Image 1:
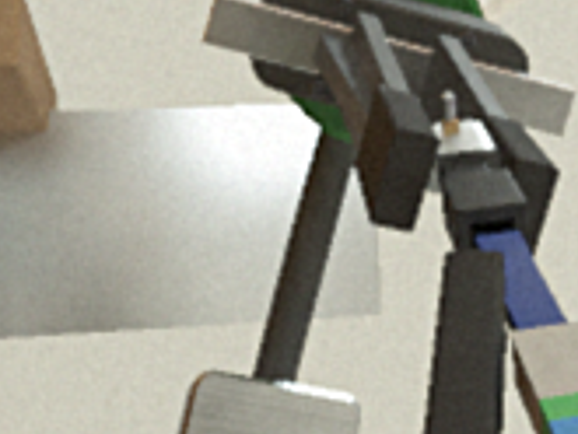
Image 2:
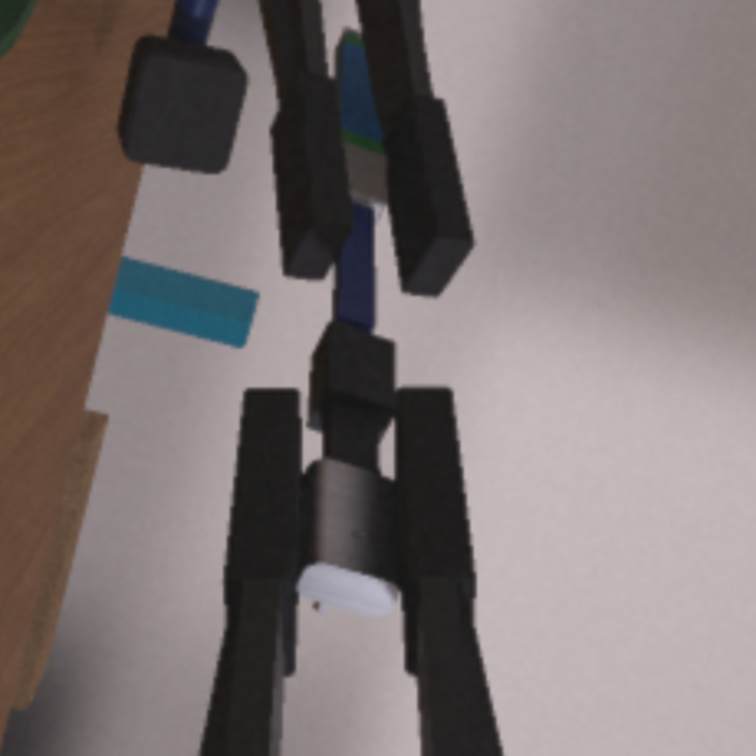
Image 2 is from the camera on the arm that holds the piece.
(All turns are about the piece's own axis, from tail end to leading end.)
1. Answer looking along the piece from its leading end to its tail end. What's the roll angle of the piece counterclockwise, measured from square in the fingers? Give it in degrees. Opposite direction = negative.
+22
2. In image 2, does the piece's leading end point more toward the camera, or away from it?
Away
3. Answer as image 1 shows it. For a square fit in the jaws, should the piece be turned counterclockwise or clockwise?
Clockwise
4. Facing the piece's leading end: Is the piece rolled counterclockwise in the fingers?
Yes
